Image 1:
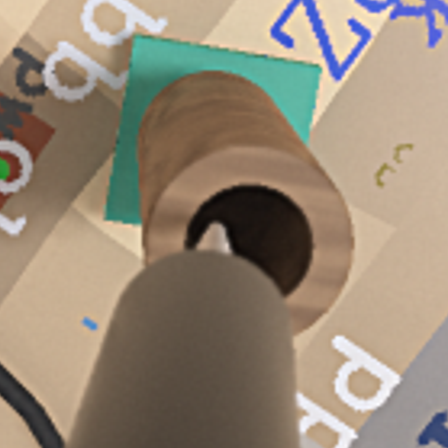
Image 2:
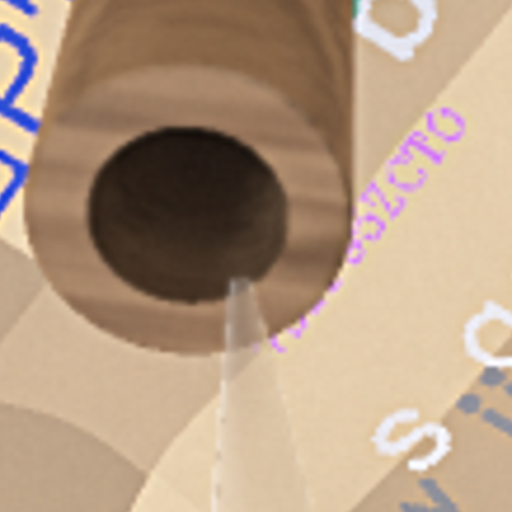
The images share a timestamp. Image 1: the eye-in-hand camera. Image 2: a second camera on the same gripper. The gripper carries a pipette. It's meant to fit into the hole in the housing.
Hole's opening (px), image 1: (248, 247)
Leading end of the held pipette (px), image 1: (216, 230)
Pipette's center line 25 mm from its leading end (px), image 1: (208, 287)
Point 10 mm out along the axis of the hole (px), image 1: (256, 268)
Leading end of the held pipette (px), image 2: (241, 287)
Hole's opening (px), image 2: (188, 217)
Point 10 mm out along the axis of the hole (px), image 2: (178, 288)
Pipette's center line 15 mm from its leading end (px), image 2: (252, 403)
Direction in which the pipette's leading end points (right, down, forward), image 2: [-0.08, -0.52, 0.85]
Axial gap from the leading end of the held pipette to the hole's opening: 5 mm
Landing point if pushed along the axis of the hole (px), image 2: (244, 253)
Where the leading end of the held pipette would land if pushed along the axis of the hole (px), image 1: (213, 221)

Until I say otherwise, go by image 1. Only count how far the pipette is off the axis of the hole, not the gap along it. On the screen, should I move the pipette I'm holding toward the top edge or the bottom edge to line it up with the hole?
bottom

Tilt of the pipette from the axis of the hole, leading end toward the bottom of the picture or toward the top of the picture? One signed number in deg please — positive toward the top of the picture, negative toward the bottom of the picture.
0

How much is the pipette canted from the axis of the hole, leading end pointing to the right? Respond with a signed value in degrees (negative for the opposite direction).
5

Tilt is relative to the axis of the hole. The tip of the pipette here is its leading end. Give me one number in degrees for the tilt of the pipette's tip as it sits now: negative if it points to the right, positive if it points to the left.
-5°
